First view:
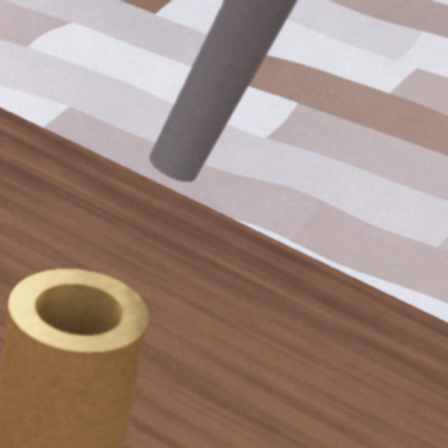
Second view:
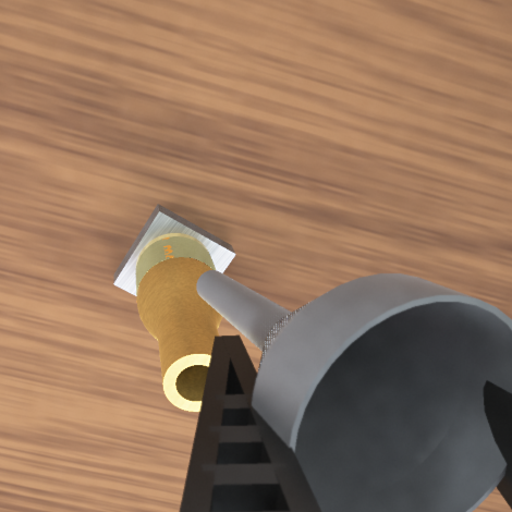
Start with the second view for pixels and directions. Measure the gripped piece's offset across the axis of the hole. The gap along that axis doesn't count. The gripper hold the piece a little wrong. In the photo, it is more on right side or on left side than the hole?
Right side
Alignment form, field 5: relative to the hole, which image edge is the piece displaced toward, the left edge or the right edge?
Right edge
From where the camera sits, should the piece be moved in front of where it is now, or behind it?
behind
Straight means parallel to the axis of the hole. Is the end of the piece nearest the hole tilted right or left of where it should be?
left
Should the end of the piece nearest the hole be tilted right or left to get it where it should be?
right
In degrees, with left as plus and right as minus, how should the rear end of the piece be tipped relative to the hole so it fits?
+16°
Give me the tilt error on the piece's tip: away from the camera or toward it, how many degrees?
Away from the camera, 4°
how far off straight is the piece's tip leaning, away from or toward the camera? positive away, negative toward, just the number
+4°
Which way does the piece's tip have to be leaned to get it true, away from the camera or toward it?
Toward
